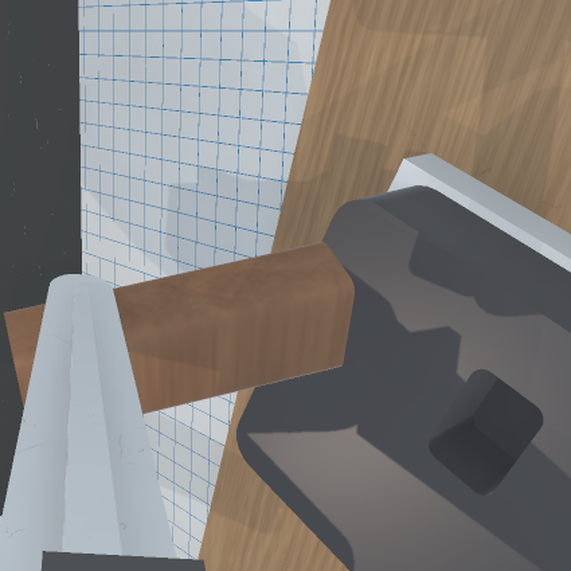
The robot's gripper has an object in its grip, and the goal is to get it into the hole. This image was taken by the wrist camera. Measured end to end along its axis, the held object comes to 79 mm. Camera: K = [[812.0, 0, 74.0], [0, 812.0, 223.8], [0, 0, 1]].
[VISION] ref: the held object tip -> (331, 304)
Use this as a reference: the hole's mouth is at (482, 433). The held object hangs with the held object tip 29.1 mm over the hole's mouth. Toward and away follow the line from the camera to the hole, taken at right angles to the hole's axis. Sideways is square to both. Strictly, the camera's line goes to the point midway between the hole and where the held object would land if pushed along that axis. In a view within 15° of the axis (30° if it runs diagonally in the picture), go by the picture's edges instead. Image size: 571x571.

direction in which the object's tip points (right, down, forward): [0.97, -0.21, 0.11]
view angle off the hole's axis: 35°
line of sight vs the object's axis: 68°
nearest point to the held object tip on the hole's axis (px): (418, 471)
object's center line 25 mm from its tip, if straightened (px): (264, 328)
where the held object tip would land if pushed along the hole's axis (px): (398, 281)
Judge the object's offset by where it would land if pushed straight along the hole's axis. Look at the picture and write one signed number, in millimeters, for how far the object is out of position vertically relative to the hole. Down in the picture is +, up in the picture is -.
-42.7 mm
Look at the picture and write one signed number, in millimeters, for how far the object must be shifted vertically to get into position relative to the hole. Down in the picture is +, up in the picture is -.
+42.7 mm
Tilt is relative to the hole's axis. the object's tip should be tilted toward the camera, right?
no
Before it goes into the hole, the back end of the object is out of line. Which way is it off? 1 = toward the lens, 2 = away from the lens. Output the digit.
2
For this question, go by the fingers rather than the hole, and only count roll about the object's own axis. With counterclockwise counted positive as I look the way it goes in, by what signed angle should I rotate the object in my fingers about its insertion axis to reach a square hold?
15°
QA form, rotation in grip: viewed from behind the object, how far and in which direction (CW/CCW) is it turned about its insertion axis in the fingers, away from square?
15° CW
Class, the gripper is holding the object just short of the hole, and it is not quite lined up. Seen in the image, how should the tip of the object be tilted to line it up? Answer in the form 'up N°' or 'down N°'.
up 10°
